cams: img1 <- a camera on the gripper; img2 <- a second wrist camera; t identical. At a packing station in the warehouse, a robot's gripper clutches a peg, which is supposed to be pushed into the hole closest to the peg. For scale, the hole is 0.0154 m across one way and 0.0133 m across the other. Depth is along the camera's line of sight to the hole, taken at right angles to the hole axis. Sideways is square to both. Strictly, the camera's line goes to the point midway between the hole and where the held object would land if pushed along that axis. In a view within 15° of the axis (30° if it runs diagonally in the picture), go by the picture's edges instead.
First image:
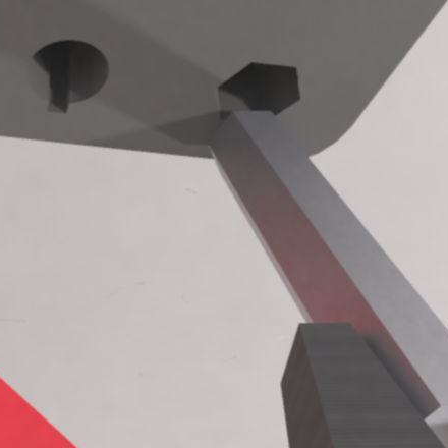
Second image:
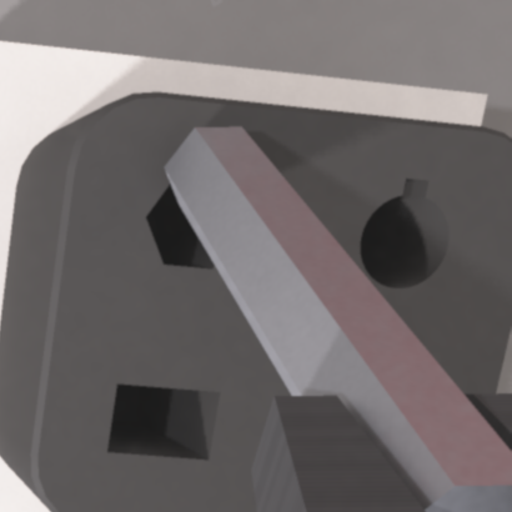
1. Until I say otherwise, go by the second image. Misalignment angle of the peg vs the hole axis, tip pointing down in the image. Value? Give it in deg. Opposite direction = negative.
-26
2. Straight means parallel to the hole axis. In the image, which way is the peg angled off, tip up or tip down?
Tip up
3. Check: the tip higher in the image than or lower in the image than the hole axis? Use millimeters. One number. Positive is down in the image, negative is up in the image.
-7.5
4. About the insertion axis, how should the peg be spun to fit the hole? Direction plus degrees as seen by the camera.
CW 7°
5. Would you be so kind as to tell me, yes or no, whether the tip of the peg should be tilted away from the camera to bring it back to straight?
No
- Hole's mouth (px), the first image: (257, 94)
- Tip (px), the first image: (244, 143)
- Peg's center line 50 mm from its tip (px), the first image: (348, 295)
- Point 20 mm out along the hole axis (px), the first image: (268, 189)
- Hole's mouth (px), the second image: (195, 221)
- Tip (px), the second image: (209, 166)
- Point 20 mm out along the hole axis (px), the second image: (254, 216)
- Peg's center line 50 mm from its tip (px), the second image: (338, 352)
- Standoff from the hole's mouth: 3.9 mm
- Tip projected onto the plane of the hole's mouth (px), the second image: (199, 169)
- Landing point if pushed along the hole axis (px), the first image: (242, 126)
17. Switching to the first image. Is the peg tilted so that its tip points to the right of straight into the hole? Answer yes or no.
no
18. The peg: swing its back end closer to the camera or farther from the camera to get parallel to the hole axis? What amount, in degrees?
Farther, 24°
